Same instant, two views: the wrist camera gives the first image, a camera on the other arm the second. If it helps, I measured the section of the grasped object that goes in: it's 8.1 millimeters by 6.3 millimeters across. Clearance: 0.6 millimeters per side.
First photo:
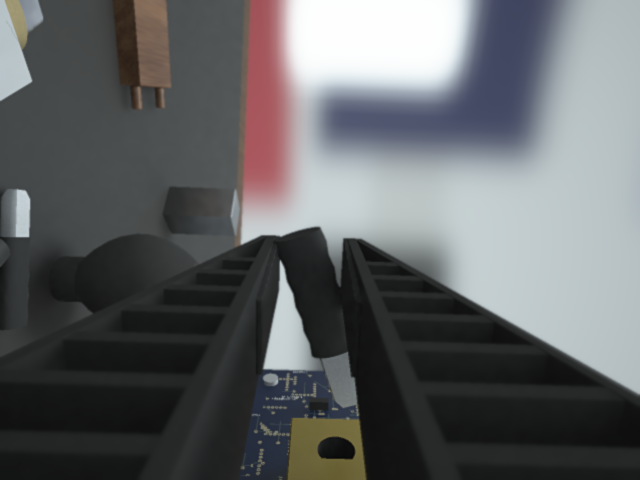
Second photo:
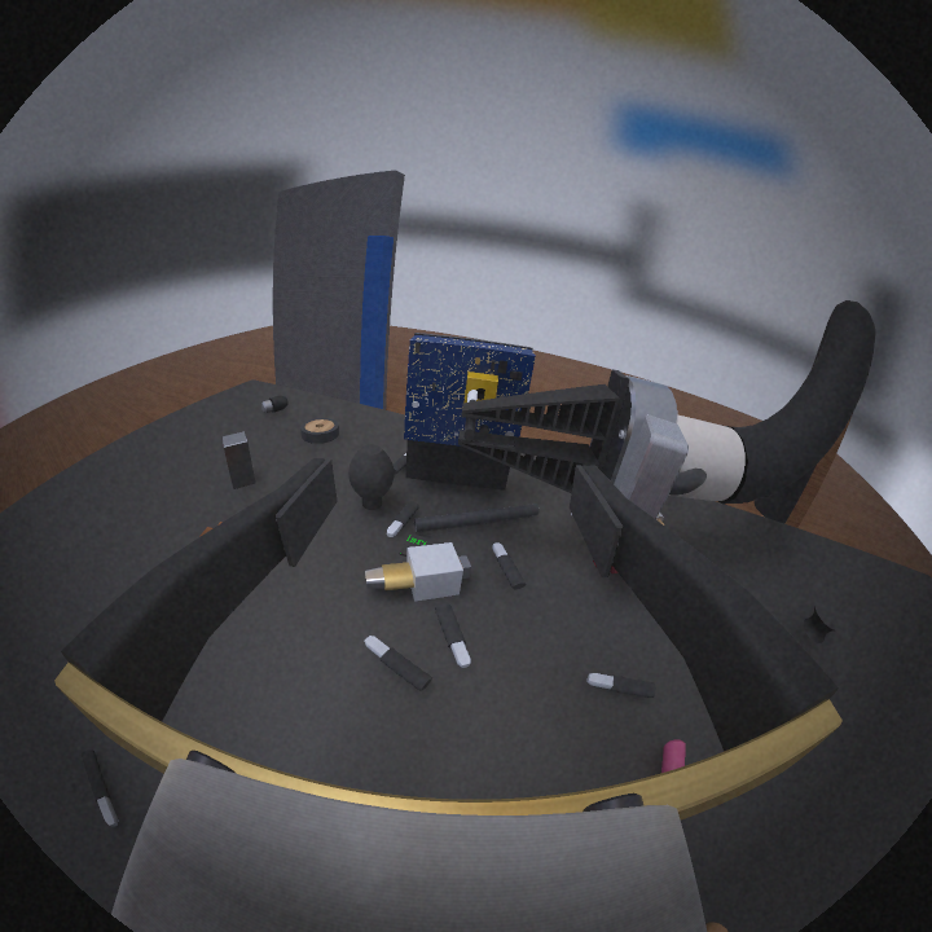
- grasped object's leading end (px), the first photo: (351, 401)
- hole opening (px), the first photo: (336, 450)
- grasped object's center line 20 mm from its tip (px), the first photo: (328, 331)
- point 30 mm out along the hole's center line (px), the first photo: (343, 338)
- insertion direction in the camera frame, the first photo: [-0.04, 0.96, 0.29]
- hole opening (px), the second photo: (480, 393)
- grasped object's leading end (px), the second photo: (473, 392)
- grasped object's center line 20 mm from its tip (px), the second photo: (471, 410)
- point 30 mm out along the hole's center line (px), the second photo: (480, 407)
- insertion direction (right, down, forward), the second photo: [0.04, -0.50, 0.87]
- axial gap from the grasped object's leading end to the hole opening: 9.6 mm
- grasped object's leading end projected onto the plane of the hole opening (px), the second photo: (474, 388)
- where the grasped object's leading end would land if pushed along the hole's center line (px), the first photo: (348, 434)

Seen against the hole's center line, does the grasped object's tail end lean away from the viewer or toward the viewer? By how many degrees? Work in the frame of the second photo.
away, 19°

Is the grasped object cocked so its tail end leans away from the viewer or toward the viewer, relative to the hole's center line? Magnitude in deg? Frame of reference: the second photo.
away, 19°

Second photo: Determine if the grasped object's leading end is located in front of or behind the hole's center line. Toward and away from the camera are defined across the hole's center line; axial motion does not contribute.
in front

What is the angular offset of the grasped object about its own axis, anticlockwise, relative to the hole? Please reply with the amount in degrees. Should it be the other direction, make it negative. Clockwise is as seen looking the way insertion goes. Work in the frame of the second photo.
0

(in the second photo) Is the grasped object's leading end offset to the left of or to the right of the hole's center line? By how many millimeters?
left, 5.1 mm

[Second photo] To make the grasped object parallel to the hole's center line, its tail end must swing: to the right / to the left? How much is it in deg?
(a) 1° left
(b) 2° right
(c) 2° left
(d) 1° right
b
